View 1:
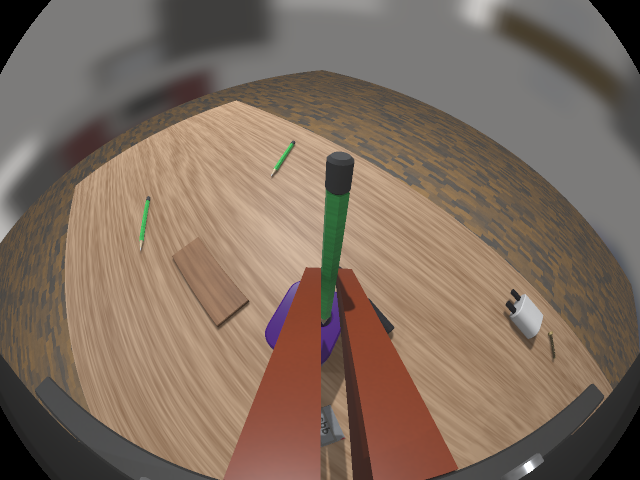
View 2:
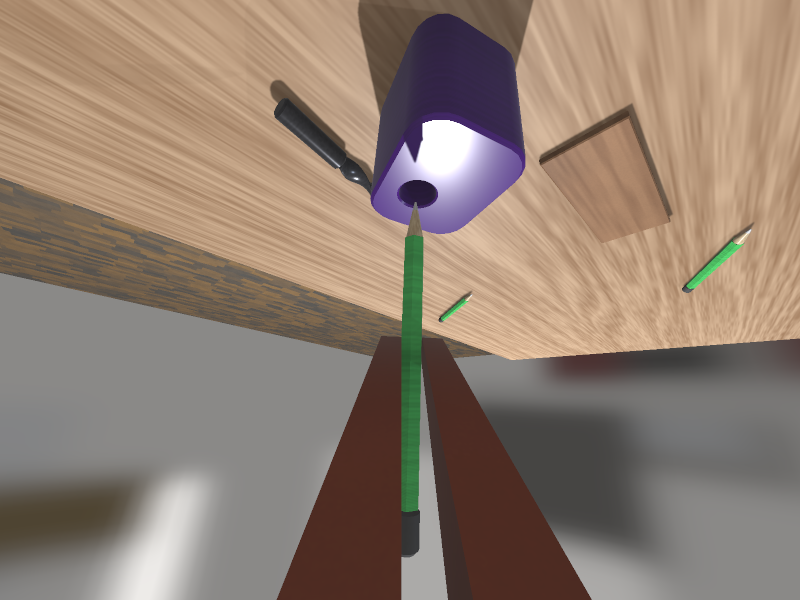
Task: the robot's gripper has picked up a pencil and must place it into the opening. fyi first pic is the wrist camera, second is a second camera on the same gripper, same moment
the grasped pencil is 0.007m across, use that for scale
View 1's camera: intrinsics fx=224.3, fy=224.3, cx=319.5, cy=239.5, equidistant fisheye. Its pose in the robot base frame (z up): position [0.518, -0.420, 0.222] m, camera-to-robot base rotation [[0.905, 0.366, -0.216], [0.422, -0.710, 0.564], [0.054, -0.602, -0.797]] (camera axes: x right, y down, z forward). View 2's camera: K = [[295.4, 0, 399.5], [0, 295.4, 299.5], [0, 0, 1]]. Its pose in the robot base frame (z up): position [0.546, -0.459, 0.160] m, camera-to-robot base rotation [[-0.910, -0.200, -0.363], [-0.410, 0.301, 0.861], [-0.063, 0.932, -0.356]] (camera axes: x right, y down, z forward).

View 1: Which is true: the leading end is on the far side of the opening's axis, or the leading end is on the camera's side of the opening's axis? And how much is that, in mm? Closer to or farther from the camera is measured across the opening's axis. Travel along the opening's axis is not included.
7.7 mm to the camera's side

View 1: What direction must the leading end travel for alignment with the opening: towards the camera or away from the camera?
Away

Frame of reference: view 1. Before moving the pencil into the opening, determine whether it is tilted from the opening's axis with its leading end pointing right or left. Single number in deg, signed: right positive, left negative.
3

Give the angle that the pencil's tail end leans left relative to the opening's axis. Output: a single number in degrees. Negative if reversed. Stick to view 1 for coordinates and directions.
3

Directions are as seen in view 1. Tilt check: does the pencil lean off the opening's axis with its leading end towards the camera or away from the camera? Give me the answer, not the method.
Towards

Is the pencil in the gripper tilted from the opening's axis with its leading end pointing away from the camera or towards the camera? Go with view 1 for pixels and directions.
Towards
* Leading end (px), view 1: [323, 323]
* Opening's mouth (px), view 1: [321, 316]
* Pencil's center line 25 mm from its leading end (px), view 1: [325, 305]
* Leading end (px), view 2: [415, 202]
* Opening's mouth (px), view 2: [417, 195]
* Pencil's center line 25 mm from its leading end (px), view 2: [413, 269]
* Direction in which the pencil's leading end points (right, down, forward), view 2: [0.04, -0.97, 0.26]
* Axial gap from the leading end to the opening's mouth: 10.1 mm
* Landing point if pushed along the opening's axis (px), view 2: [416, 179]
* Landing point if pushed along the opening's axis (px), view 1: [322, 327]

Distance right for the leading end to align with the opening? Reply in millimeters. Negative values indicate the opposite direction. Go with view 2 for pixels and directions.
0.5

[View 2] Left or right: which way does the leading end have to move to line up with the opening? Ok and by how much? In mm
0.5 mm right
